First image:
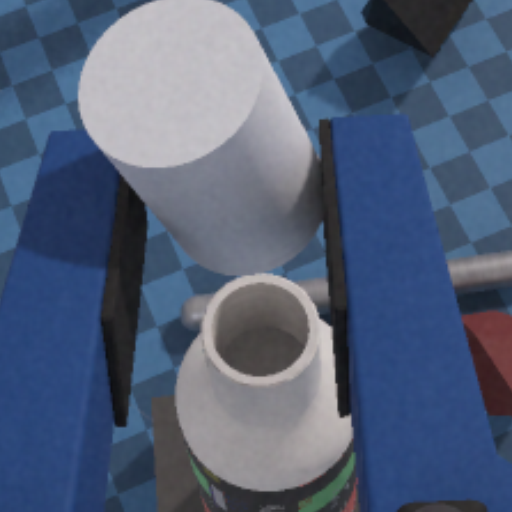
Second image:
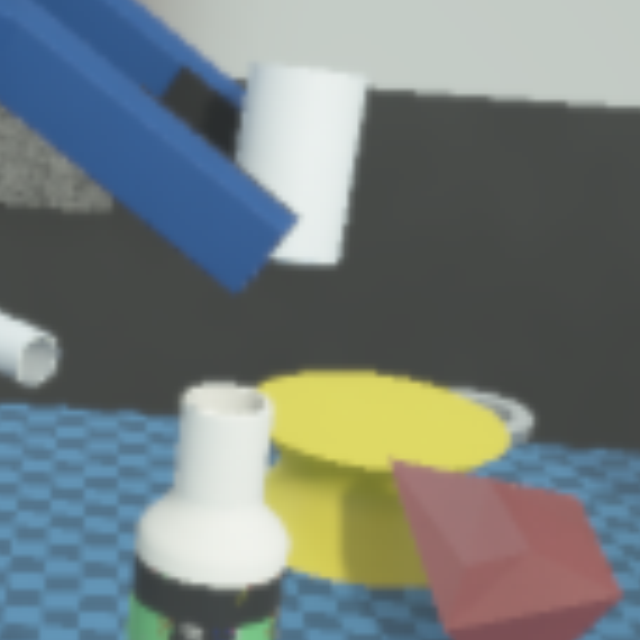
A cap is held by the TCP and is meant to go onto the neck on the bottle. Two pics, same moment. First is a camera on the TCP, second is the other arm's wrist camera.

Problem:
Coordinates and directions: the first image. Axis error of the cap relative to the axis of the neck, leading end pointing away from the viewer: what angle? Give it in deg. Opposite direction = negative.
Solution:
0
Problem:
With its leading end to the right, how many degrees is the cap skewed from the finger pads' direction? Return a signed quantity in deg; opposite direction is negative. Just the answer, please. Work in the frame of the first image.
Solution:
+12
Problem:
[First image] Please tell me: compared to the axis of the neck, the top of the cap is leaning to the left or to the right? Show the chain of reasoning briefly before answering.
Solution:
Leading end at (248,199)
30 mm back along its center line: (171,82)
If it were straight, that would be at (233,69)
The difference has a component of 63.5 px to the left
At about 10.03 px/mm, that's 63.5 / 10.03 = 6.3 mm
Its top leans asin(6.3 / 30) = 12° that way, so its leading end points to the right
Final answer: Left
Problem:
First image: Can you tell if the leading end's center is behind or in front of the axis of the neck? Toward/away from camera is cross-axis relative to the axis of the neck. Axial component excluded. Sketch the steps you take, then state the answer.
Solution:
The first image: leading end at (248,199), neck at (260,328)
The second image: leading end at (279,255), neck at (228,400)
Let g be the gap along the axis, d the offset away from the first image's camera, and s the offset to the right in the first image
s ≈ 0.4 mm
In the first image it looks 15.0 mm out along the axis: 0.35 g + 0.94 d = 15.0
In the second image it looks 25.0 mm out along the axis: 0.94 g - 0.07 d - 0.35 s = 25.0
Solving: g = 27.2 mm, d = 5.8 mm
Final answer: Behind
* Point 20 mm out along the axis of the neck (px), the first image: (253,269)
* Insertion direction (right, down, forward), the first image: [0.05, 0.51, 0.86]
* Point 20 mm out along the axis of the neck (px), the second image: (241,291)
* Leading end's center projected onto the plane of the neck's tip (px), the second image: (260,406)
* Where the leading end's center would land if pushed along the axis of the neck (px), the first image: (258,286)
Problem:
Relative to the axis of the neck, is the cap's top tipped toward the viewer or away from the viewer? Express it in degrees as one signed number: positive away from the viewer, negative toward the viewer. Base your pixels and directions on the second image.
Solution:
+12
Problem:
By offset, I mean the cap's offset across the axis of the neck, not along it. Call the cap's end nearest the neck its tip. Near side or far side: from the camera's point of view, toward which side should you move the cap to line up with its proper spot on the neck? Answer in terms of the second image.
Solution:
Far side
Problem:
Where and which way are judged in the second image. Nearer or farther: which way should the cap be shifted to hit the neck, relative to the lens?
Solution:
Farther
